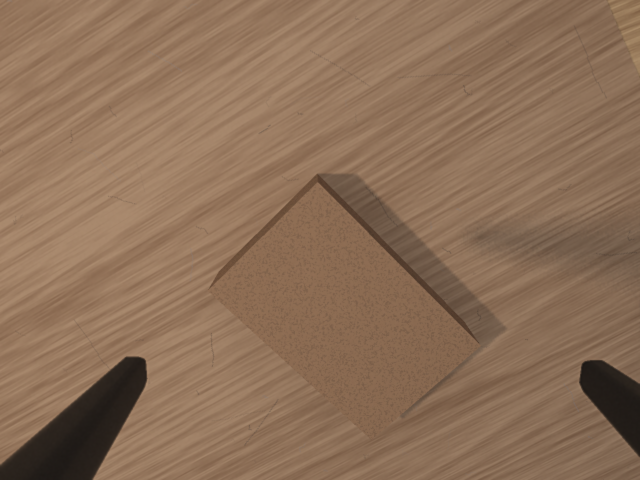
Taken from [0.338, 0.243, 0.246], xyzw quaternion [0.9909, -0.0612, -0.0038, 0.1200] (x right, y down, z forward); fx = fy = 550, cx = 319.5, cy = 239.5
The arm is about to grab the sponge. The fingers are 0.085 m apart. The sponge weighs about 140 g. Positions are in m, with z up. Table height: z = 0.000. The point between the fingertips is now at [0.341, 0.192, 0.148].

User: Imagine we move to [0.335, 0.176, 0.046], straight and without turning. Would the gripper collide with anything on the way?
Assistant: No

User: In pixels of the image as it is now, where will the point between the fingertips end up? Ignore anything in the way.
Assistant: [330, 284]
